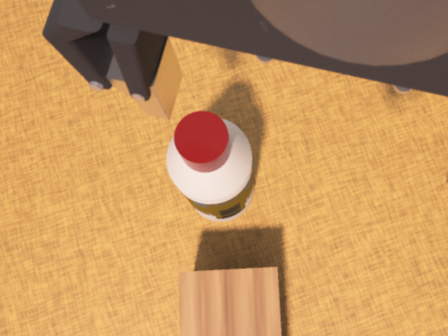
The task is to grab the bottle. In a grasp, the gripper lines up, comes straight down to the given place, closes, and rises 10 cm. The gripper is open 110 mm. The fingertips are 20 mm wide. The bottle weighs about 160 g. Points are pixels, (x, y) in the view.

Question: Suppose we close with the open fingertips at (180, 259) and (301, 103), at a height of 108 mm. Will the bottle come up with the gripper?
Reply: No.
